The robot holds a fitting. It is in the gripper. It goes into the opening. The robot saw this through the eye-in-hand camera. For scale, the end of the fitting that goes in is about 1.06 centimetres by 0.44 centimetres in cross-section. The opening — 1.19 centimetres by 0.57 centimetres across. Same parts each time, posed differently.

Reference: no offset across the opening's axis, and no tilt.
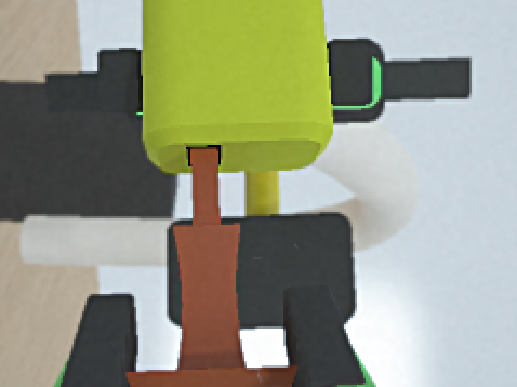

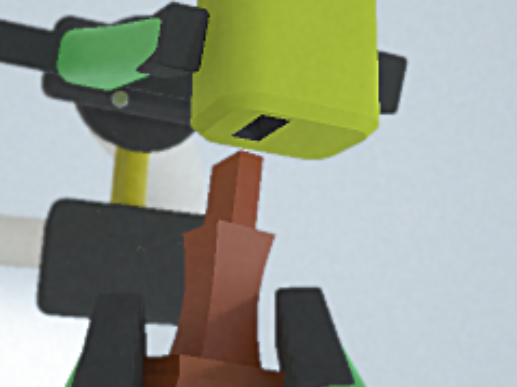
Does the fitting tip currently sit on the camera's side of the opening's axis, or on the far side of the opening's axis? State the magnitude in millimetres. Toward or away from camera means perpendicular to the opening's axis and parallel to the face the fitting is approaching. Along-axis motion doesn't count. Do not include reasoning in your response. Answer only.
1.1 mm to the camera's side
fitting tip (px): (236, 160)
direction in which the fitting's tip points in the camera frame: [0.12, -0.95, 0.29]

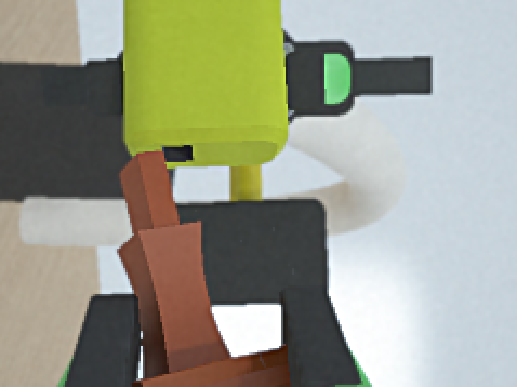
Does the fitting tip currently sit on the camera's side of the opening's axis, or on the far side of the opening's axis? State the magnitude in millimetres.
17.6 mm to the camera's side
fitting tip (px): (140, 161)
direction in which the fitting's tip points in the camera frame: [-0.23, -0.95, 0.21]

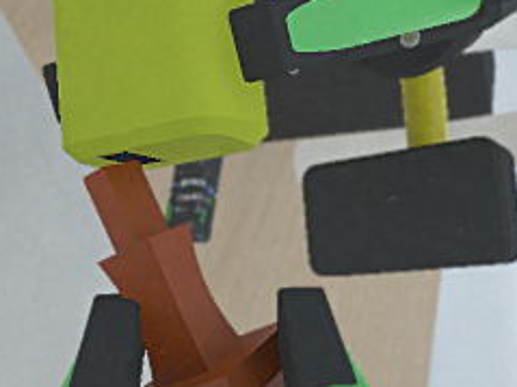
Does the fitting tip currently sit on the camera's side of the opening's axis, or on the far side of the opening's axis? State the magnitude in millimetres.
2.4 mm to the camera's side
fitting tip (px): (111, 168)
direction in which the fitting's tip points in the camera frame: [-0.42, -0.91, 0.05]

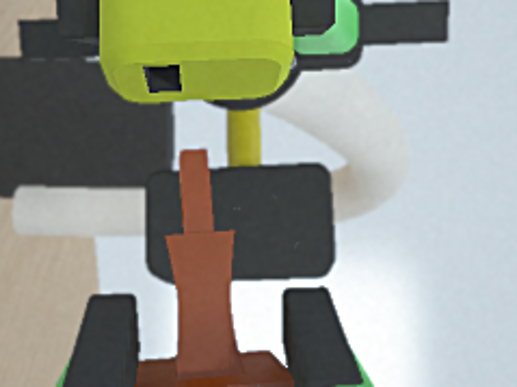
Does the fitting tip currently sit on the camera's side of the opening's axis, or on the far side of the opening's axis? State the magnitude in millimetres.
0.5 mm to the camera's side
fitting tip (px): (192, 153)
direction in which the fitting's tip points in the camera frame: [-0.07, -1.00, 0.05]

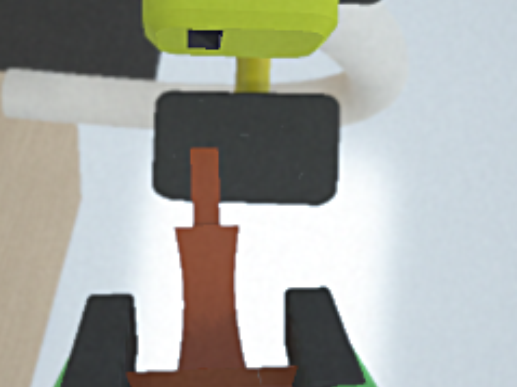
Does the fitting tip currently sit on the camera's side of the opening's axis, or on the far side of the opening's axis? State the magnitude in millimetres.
3.2 mm to the far side
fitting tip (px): (204, 157)
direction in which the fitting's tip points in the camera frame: [-0.04, -0.97, 0.23]

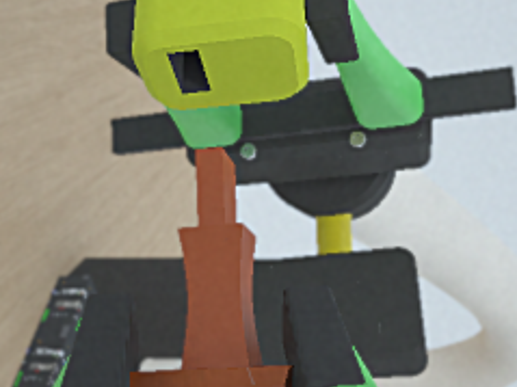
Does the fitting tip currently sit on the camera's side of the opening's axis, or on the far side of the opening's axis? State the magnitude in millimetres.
1.5 mm to the camera's side
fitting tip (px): (215, 156)
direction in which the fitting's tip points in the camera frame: [-0.04, -0.97, 0.23]

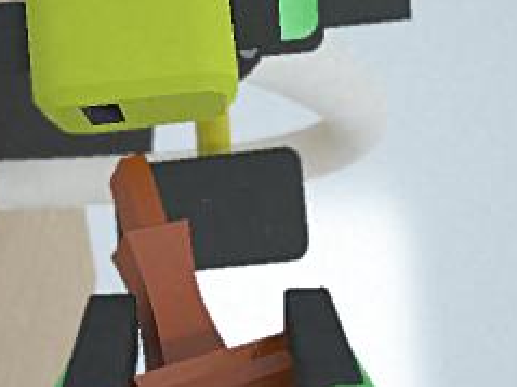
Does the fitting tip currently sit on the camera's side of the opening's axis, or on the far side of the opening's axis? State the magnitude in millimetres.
9.6 mm to the far side
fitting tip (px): (126, 167)
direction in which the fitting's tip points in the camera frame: [-0.31, -0.91, 0.27]
